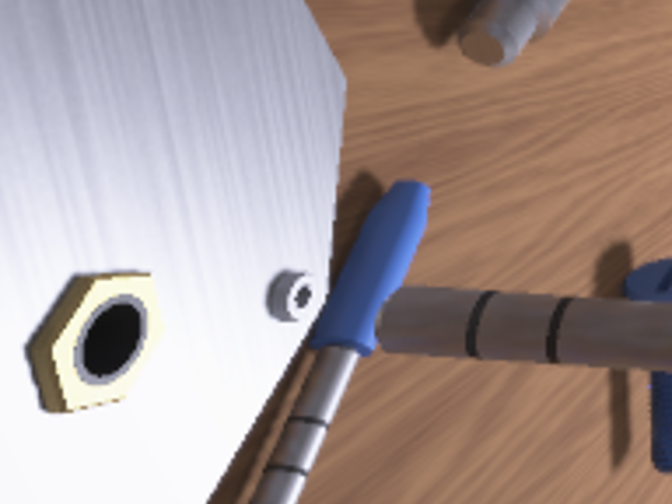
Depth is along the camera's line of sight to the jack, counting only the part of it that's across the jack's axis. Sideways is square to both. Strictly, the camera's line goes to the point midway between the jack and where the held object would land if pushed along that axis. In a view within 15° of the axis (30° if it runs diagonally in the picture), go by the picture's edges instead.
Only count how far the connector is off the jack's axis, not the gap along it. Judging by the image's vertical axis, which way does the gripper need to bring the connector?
Down
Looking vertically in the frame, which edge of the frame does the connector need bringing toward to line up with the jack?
The bottom edge
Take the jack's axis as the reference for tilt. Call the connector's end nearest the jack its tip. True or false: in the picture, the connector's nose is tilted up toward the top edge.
True
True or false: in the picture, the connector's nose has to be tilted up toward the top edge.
False
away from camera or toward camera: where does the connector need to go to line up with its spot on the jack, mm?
away from camera, 2.5 mm
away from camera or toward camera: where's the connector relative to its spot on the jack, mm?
toward camera, 2.5 mm
